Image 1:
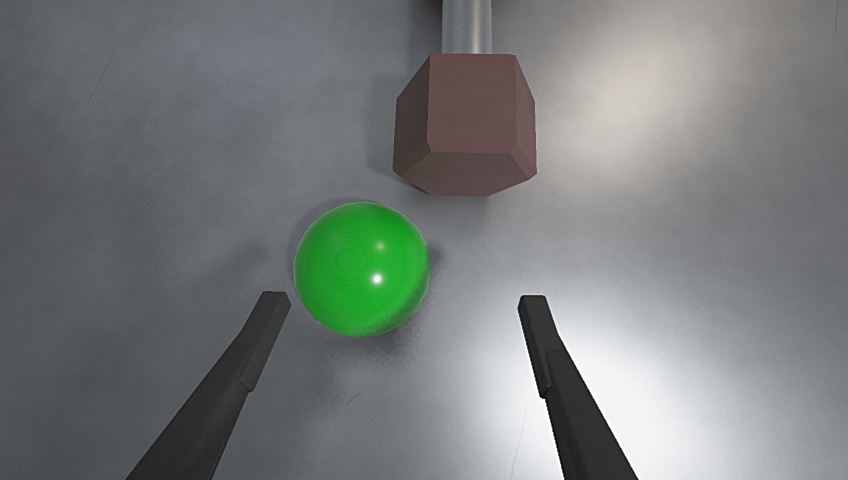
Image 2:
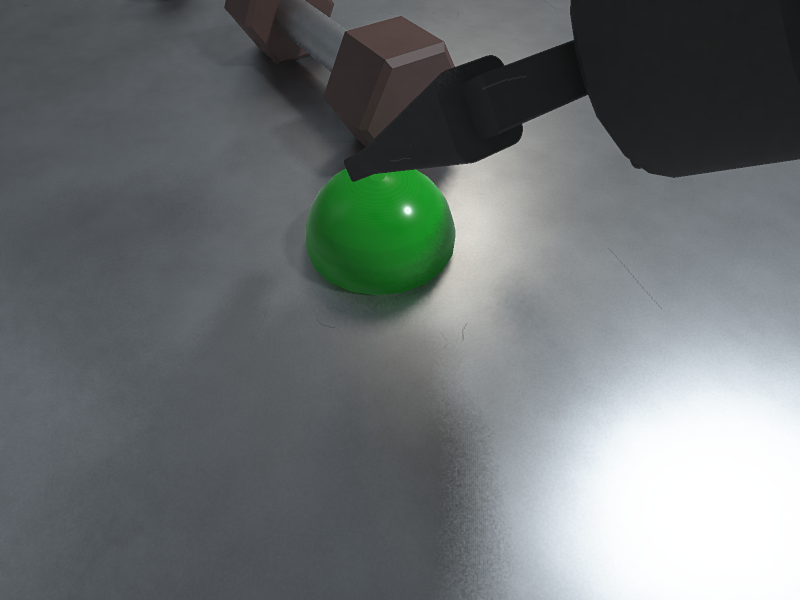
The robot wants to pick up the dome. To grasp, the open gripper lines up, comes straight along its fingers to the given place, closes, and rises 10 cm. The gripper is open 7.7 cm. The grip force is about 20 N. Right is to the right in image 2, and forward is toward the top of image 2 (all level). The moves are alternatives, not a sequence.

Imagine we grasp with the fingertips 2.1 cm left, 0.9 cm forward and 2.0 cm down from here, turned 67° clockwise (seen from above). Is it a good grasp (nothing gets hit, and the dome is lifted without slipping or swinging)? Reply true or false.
false

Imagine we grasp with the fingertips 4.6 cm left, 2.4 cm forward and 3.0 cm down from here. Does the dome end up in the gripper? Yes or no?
No
